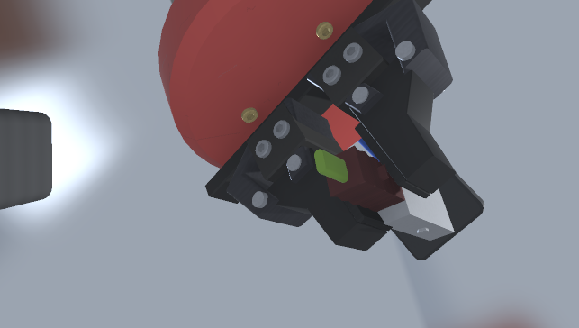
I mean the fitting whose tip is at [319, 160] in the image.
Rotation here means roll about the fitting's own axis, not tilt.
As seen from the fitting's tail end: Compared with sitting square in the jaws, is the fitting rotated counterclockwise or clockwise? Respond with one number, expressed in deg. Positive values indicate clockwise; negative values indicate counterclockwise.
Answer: -20
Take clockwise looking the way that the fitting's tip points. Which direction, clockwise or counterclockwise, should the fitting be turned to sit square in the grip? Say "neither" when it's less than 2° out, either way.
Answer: Clockwise
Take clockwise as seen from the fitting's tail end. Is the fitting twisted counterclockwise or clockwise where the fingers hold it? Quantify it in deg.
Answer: 20° counterclockwise
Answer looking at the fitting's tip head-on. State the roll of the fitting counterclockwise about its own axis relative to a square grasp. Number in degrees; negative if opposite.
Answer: -20
